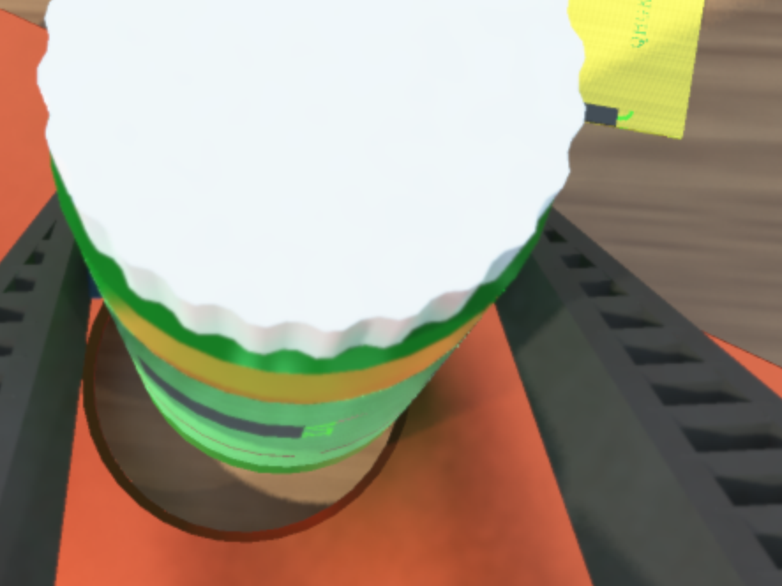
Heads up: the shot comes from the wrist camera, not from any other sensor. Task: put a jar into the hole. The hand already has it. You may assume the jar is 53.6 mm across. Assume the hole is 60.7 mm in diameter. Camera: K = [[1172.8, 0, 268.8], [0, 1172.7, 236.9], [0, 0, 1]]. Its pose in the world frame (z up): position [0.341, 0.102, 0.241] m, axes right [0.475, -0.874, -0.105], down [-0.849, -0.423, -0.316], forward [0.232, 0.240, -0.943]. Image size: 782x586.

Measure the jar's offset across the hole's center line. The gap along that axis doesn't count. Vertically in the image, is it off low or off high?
High

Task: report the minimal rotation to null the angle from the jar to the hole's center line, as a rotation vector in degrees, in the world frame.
[-7, -2, 0]

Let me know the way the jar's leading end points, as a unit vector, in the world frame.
[-0.04, 0.12, -0.99]

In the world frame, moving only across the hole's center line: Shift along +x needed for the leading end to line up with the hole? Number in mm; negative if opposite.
-8.4

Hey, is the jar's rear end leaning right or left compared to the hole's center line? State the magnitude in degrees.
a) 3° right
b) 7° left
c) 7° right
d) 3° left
c

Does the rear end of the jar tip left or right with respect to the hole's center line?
right

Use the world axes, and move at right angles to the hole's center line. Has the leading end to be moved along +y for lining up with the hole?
yes

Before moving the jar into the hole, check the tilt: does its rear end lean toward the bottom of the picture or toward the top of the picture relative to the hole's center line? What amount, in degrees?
1° down

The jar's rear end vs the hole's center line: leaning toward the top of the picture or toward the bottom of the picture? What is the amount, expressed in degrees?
1° down

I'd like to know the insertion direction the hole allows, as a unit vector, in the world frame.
[0.00, 0.00, -1.00]
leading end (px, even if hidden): (280, 327)
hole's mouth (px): (245, 370)
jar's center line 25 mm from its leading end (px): (284, 294)
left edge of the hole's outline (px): (92, 374)

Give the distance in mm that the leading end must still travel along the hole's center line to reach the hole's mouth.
Unclear from nearly end-on: probably 2 to 26 mm. A side view would help.
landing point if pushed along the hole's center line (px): (286, 343)
